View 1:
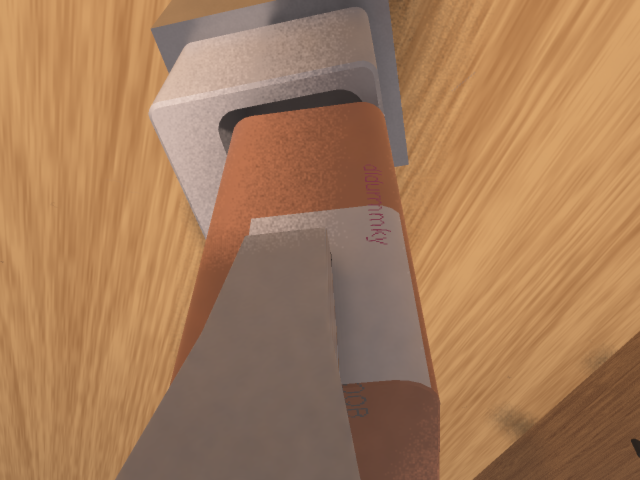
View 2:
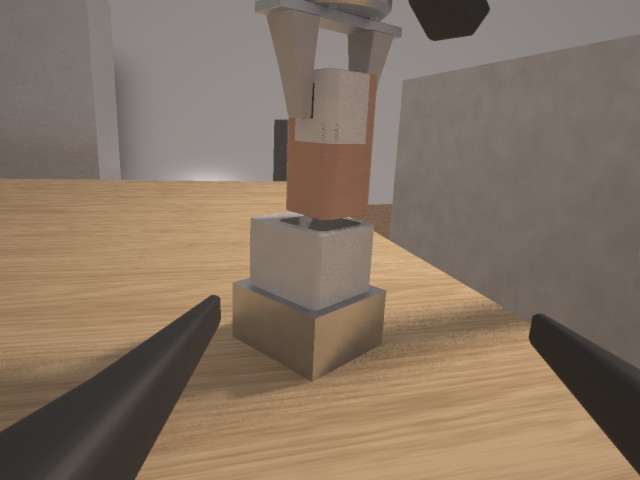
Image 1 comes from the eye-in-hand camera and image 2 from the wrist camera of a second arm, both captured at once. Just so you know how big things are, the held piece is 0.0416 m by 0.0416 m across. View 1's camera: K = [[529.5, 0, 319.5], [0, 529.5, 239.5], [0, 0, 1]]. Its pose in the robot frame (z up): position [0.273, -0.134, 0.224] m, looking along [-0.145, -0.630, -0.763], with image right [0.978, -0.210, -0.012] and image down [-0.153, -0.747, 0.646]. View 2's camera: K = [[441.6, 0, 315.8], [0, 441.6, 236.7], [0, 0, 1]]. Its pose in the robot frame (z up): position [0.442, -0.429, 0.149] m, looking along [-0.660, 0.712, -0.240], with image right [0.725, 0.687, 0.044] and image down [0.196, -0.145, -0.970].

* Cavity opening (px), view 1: (302, 164)
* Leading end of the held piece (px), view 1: (316, 174)
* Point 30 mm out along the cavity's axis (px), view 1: (297, 227)
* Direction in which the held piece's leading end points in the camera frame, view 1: [0.00, -0.65, 0.76]
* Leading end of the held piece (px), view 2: (326, 211)
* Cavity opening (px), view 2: (320, 221)
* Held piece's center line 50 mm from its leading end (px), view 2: (330, 133)
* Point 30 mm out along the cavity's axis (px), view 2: (322, 176)
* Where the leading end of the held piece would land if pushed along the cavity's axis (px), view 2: (325, 222)
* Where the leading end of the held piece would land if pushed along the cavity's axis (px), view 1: (316, 160)
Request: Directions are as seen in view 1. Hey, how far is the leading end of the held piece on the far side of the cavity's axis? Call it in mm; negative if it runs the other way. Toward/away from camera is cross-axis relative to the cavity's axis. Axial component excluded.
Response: -2
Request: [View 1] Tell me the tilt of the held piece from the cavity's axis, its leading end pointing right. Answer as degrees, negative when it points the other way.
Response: -1
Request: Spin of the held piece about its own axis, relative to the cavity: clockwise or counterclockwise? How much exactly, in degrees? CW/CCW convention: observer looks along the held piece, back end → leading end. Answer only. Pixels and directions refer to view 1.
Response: Clockwise, 4 deg
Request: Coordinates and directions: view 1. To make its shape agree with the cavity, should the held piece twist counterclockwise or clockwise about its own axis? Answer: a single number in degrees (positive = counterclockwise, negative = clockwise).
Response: 4
